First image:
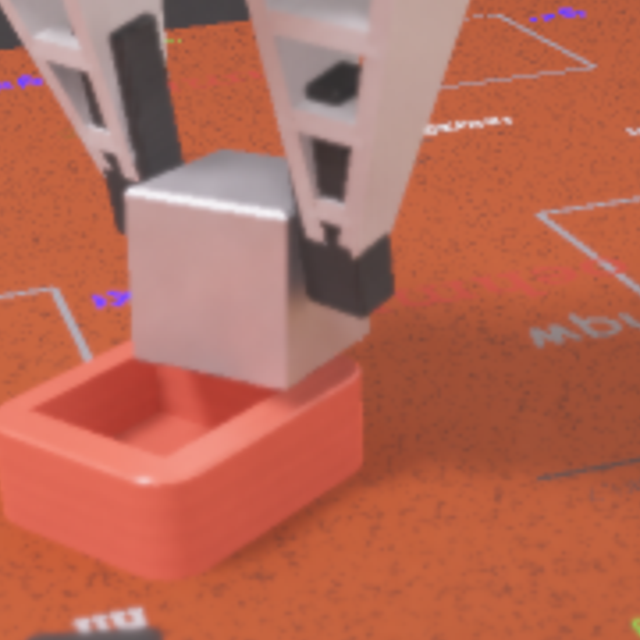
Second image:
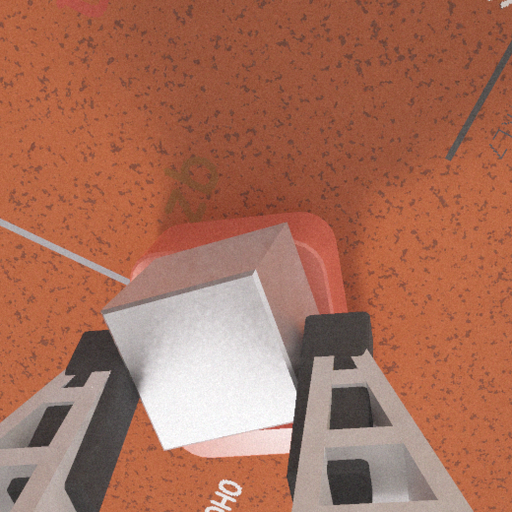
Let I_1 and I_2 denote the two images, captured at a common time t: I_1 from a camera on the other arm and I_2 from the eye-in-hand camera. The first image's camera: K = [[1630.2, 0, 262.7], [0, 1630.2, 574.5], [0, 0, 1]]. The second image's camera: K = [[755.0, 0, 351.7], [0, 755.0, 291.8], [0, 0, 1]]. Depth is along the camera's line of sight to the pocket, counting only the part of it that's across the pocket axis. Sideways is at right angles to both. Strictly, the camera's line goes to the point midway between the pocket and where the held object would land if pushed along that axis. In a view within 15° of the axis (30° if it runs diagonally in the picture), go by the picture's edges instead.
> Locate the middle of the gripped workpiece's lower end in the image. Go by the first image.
[253, 347]
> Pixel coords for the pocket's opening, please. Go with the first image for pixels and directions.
[158, 398]
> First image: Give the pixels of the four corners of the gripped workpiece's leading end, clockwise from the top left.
[139, 359], [225, 309], [364, 336], [284, 390]
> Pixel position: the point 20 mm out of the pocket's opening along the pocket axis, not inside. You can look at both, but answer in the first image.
[147, 273]
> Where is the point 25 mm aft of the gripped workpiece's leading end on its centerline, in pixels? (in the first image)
[251, 188]
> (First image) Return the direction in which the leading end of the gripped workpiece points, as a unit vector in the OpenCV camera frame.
[0.01, 0.87, 0.48]
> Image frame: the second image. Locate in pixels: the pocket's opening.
[245, 374]
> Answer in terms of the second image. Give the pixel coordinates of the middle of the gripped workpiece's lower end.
[245, 303]
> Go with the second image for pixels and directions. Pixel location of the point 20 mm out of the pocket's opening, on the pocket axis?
[221, 432]
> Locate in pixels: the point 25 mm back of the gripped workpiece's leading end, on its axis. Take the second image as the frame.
[208, 362]
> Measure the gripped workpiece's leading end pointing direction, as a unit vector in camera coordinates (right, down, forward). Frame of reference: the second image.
[0.11, -0.37, 0.92]
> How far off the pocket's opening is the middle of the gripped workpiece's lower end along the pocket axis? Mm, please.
2.8 mm
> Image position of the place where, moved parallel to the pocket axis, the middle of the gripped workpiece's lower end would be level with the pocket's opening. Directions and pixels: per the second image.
[248, 297]
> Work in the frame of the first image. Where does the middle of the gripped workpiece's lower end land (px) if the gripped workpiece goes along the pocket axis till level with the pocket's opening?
[254, 364]
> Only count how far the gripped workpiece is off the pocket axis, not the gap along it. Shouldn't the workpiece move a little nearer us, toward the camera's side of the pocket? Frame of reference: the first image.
Yes
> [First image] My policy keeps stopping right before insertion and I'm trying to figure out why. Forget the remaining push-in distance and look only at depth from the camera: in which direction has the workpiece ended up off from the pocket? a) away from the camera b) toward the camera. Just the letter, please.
a
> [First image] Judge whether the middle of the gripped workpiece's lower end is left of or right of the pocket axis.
Right
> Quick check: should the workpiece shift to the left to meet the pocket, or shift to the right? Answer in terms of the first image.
It should shift to the left.
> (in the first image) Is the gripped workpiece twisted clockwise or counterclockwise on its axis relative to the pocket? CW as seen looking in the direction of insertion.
Counterclockwise
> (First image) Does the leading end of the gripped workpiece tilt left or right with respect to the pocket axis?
Left
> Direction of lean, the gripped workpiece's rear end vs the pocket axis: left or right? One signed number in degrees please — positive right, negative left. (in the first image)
3
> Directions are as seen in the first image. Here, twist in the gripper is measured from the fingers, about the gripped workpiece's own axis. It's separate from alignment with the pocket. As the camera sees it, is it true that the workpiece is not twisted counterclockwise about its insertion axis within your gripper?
No
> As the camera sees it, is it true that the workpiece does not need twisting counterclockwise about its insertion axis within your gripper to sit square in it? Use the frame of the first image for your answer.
Yes
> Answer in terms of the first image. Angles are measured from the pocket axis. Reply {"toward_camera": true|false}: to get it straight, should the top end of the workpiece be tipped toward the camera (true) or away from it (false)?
{"toward_camera": true}
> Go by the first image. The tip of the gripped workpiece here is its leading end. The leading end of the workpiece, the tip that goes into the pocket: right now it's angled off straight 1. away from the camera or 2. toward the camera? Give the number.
2
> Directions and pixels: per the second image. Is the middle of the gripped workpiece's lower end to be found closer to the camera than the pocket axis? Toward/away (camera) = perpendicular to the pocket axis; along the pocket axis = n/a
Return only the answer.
Yes
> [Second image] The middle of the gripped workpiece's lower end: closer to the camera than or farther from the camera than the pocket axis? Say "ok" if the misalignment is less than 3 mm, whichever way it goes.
Closer
